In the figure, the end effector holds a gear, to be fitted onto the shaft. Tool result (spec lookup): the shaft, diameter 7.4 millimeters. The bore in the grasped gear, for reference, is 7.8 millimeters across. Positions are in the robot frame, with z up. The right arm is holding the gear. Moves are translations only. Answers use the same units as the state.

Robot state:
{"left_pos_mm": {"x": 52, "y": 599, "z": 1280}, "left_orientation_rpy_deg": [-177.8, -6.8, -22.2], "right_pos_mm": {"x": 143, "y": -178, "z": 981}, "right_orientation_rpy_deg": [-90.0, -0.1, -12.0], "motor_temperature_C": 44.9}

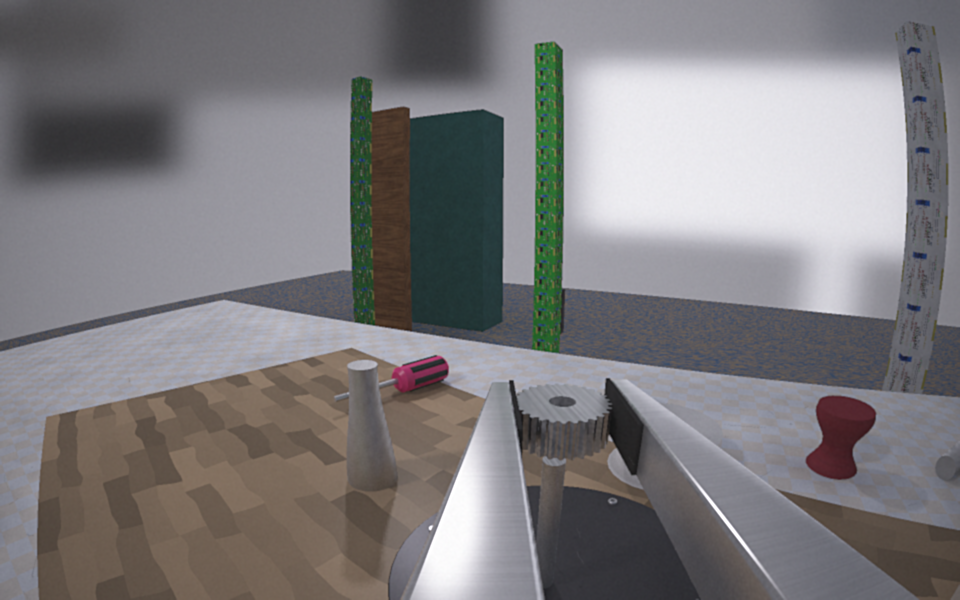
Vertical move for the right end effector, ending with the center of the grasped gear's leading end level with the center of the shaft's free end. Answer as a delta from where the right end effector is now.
{"x": 0, "y": 0, "z": -12}
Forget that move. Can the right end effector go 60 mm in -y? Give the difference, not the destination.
{"x": 0, "y": -60, "z": 0}
